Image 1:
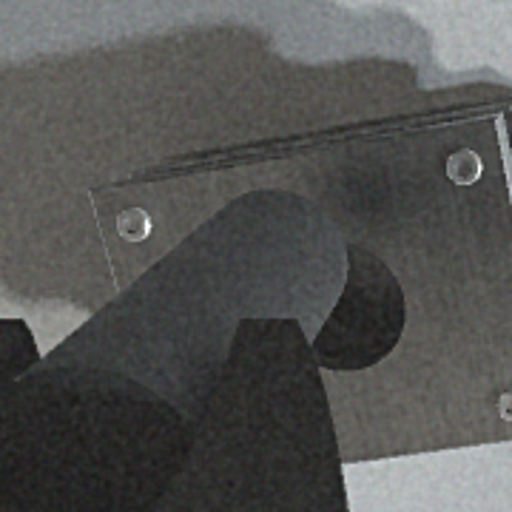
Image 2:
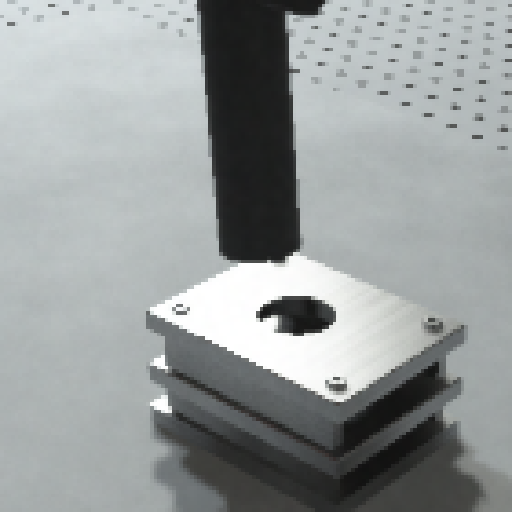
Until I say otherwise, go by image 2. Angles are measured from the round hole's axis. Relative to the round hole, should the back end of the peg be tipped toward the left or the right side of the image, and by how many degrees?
Toward the right side, 4 degrees
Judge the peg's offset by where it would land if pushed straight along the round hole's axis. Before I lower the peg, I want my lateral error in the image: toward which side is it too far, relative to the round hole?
The left.
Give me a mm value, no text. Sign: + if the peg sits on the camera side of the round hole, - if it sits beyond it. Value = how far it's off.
8.2
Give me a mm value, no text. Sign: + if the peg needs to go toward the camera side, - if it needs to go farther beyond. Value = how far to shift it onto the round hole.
-8.2
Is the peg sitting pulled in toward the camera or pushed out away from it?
Pulled in toward the camera, 8.2 mm.
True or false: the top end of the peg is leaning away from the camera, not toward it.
True
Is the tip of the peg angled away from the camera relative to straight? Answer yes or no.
no
